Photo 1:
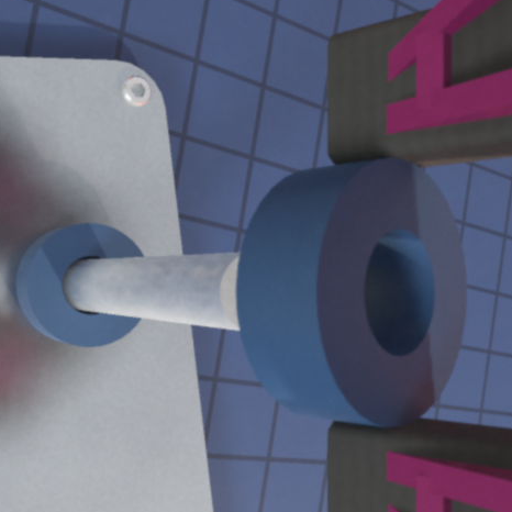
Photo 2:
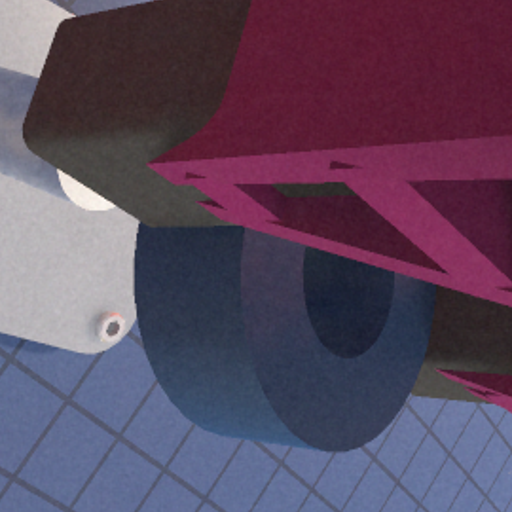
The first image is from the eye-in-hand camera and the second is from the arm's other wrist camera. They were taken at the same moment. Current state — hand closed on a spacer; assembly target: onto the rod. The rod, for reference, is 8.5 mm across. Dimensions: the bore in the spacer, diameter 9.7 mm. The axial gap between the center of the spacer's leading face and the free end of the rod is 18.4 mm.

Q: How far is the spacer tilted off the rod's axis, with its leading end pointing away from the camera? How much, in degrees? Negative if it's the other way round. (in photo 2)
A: -2

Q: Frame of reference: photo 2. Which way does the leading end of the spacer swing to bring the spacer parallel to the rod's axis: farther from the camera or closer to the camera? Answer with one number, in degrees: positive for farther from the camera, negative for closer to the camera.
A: 2

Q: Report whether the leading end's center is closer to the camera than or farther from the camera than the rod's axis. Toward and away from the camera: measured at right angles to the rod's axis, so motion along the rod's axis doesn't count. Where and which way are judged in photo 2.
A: closer

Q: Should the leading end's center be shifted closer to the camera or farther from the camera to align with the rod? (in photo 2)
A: farther

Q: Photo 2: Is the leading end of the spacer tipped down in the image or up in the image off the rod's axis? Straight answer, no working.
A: down
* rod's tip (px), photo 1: (256, 291)
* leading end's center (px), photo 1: (322, 292)
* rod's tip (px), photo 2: (105, 156)
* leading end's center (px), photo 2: (245, 272)
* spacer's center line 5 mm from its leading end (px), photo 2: (310, 273)
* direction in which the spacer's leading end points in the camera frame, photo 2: [-0.78, 0.00, 0.63]
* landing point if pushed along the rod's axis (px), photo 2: (76, 201)
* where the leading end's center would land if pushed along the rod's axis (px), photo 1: (221, 288)

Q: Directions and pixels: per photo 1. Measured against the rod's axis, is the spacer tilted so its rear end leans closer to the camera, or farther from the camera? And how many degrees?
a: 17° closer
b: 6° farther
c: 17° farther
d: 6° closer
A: c

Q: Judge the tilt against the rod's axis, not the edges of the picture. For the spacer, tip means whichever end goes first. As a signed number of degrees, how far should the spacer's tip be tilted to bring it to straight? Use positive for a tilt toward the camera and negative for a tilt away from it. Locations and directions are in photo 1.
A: -17°

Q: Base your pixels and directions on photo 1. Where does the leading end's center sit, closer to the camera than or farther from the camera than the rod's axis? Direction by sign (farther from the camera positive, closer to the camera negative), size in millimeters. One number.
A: -4.1

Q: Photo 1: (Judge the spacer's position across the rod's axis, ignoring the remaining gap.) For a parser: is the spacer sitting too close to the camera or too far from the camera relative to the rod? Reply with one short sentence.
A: It is too close to the camera.
